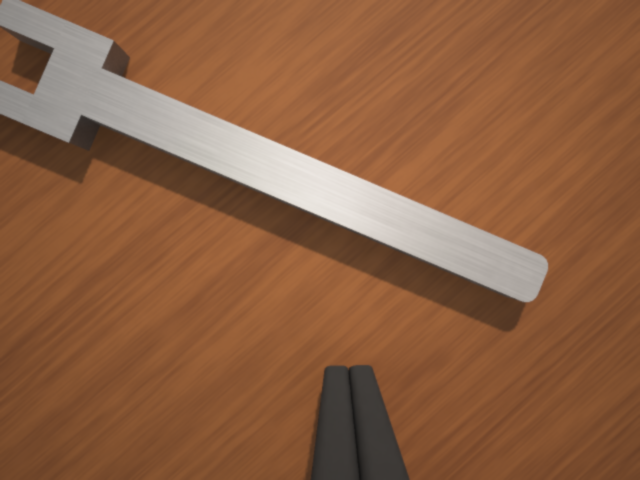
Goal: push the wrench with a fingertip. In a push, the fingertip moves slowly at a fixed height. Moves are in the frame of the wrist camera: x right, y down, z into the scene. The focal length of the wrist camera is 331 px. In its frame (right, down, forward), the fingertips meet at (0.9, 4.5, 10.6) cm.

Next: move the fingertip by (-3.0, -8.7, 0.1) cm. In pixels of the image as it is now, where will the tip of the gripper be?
(253, 110)

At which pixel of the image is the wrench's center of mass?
(242, 157)

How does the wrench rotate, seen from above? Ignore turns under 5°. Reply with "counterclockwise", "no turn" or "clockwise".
counterclockwise
